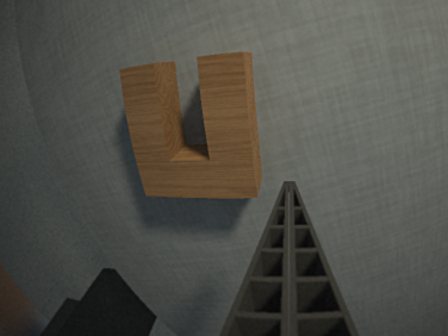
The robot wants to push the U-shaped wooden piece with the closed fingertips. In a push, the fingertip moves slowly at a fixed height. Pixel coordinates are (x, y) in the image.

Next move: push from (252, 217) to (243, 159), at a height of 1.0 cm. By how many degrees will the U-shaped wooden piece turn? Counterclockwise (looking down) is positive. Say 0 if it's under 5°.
15
